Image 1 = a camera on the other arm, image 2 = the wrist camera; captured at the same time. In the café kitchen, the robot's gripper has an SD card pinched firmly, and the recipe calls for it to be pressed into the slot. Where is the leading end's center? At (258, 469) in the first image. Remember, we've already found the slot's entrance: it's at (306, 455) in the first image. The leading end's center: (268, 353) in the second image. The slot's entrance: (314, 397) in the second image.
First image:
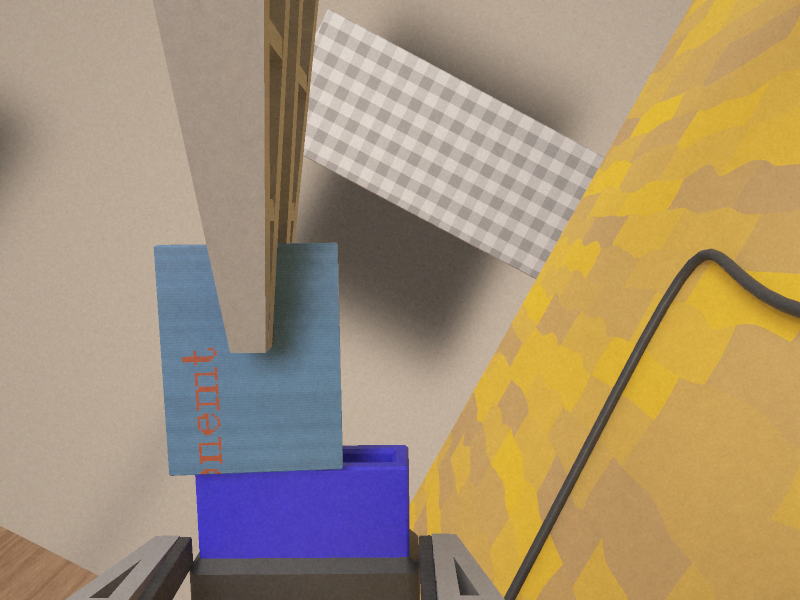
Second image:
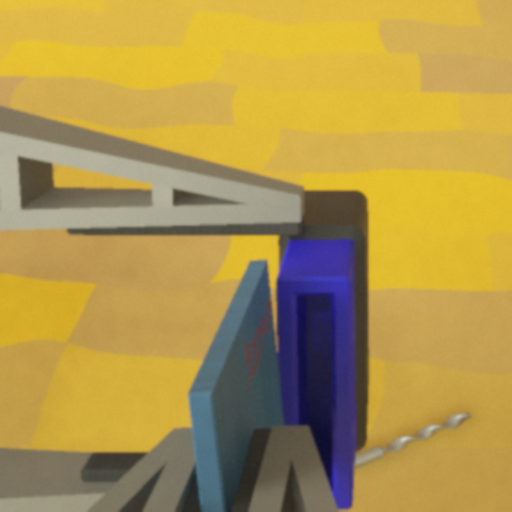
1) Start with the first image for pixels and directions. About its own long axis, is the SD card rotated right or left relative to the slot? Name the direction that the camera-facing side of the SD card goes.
right
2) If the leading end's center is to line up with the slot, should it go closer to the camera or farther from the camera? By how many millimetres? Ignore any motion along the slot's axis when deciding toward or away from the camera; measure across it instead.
4.2 mm farther
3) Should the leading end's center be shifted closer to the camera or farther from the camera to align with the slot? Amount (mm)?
4.2 mm farther
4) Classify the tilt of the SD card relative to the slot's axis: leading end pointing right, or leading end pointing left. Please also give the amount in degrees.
0°
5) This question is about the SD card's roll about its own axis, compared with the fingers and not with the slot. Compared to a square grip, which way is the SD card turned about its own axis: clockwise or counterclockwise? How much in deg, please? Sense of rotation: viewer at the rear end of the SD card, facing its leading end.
4° counterclockwise
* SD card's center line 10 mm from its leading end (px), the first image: (254, 402)
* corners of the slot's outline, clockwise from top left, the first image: (223, 451), (392, 449), (392, 460), (215, 461)
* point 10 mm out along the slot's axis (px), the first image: (304, 391)
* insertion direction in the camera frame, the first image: [0.01, 0.99, 0.13]
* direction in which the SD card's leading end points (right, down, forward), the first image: [0.01, 0.99, 0.15]
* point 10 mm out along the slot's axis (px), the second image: (307, 442)
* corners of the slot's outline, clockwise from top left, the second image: (295, 296), (330, 296), (333, 494), (299, 494)
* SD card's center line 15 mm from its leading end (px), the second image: (247, 418)
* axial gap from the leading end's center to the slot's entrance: 0.2 mm
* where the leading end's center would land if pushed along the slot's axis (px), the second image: (268, 352)
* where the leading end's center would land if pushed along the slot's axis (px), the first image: (258, 471)
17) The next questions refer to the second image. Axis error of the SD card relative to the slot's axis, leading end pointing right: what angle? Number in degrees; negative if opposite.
1
